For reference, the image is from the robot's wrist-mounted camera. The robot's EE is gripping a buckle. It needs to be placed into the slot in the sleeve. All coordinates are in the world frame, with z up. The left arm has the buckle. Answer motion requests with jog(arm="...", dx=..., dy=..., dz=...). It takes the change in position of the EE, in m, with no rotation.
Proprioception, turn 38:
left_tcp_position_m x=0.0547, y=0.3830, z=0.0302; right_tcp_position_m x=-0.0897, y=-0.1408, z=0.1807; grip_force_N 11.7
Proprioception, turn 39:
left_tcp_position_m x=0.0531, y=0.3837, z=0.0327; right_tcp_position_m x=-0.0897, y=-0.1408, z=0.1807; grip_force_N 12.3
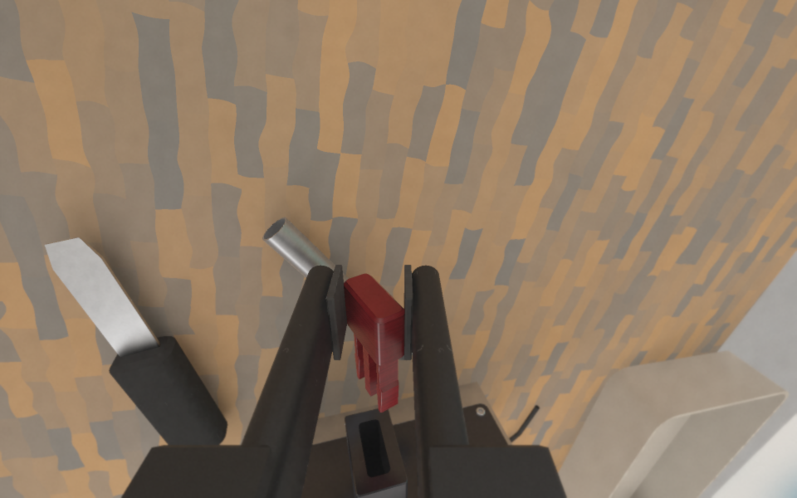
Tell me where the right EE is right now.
x=-0.0897, y=-0.1408, z=0.1807
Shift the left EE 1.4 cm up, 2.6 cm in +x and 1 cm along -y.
jog(arm="left", dx=0.0260, dy=-0.0100, dz=0.0140)
